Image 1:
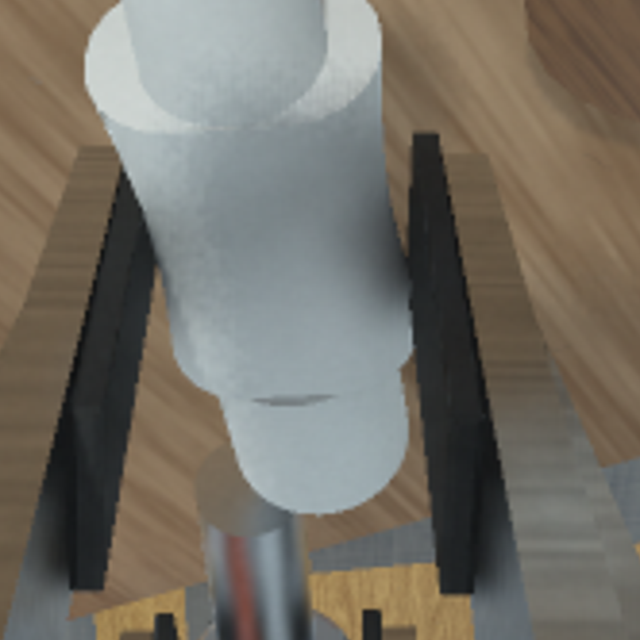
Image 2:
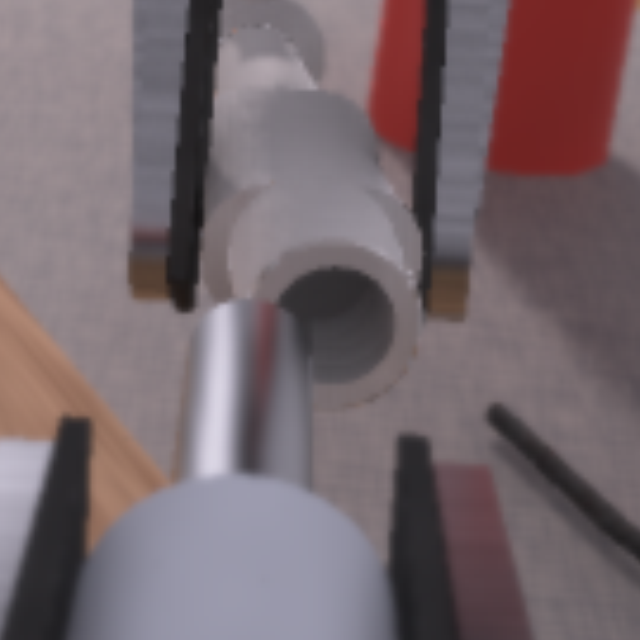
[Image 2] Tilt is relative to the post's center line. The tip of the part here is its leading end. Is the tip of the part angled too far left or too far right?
Too far right
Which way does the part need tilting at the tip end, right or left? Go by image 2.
Left
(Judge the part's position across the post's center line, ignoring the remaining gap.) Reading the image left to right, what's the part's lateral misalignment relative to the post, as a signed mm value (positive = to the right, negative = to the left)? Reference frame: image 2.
+5 mm
